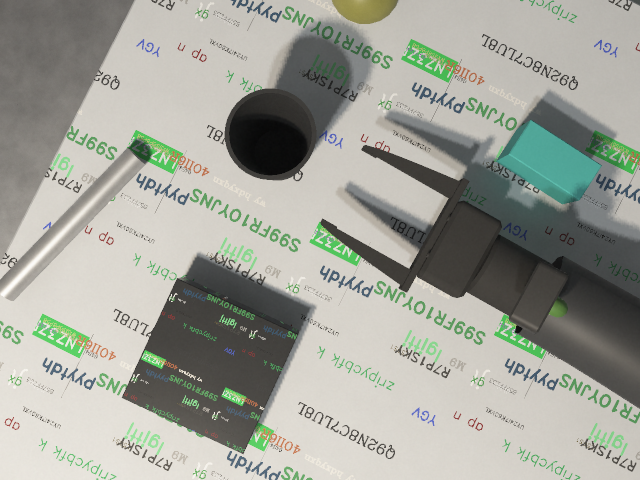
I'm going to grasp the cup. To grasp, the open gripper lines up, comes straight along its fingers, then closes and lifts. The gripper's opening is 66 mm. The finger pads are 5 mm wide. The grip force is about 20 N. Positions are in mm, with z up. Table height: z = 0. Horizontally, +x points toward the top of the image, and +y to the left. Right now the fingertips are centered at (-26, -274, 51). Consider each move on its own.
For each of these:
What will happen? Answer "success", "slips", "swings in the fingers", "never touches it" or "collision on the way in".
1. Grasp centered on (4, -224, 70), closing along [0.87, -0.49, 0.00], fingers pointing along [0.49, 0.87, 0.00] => success
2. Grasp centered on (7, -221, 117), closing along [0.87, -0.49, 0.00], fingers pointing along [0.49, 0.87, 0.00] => never touches it
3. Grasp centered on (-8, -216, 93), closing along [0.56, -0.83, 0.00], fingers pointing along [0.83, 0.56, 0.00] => collision on the way in
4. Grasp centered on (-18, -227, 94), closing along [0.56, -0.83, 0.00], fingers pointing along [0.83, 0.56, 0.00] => slips
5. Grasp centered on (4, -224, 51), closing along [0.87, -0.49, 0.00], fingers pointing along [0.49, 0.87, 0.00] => success
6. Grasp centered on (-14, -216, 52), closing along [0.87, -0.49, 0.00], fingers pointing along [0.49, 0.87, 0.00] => collision on the way in
